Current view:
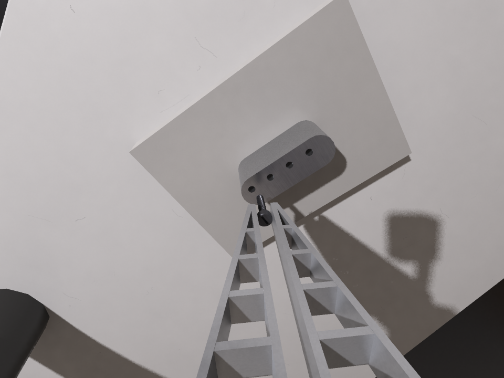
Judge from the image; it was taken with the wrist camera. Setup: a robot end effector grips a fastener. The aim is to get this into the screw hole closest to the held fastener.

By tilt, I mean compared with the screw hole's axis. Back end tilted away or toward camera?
toward
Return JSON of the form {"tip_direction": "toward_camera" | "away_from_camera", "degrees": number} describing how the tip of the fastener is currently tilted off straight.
{"tip_direction": "away_from_camera", "degrees": 3}
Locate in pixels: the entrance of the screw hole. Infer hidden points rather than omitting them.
(251,189)
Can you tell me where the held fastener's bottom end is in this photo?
(259,197)
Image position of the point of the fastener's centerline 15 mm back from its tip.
(262,208)
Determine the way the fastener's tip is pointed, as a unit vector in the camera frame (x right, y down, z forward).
[-0.08, -0.43, 0.90]
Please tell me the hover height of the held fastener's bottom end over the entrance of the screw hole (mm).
12.5
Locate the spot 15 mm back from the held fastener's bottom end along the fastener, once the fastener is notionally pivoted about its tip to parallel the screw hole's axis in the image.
(262,209)
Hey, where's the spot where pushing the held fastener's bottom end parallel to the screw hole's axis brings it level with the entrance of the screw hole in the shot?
(257,188)
